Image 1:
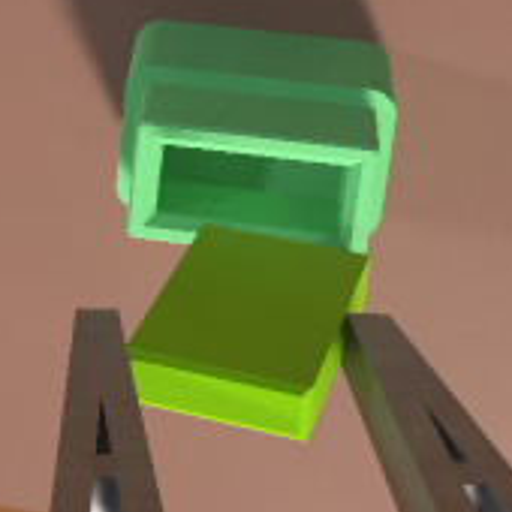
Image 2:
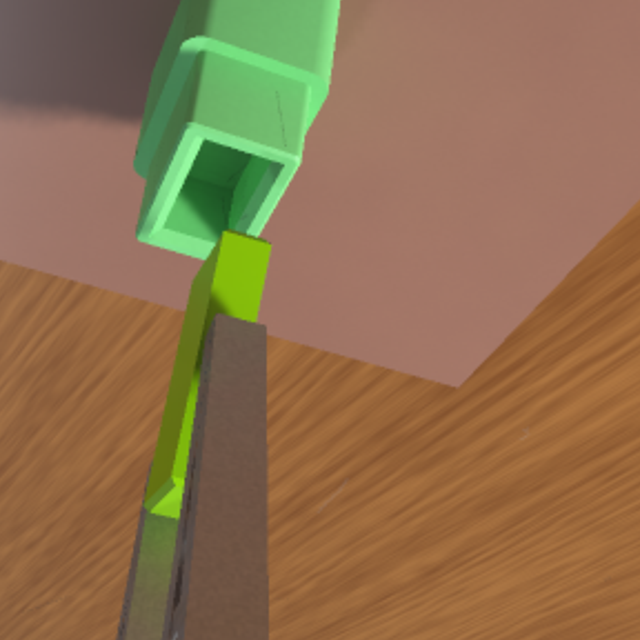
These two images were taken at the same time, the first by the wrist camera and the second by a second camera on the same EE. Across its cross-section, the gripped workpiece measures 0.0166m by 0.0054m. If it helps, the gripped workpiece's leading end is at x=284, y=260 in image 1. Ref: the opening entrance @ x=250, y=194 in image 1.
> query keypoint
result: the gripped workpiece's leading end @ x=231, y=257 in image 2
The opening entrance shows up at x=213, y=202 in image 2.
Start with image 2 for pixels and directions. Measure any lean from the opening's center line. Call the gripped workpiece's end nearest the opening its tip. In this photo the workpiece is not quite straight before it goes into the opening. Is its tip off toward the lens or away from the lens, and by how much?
Toward the lens, 12°
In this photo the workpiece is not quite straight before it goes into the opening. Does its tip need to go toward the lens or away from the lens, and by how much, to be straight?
Away from the lens, 12°
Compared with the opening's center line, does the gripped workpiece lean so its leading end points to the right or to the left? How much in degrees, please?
2° right
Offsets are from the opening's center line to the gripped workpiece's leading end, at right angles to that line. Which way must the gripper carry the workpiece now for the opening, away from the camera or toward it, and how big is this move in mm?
Away from the camera, 3.4 mm.
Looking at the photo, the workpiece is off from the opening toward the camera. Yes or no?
Yes
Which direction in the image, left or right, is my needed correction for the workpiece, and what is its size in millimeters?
Left, 3.0 mm
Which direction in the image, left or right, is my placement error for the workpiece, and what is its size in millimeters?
Right, 3.0 mm
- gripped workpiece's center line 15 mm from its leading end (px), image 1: x=250, y=326
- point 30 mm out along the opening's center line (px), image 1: x=241, y=333
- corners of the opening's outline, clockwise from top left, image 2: x=203, y=145, x=271, y=167, x=223, y=254, x=160, y=235
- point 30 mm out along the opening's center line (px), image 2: x=175, y=425
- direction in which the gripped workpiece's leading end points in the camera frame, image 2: [0.16, -0.94, 0.31]
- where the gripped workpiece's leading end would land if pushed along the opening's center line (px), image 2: x=242, y=190
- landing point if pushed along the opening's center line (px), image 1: x=285, y=219
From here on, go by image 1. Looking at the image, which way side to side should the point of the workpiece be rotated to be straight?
Left
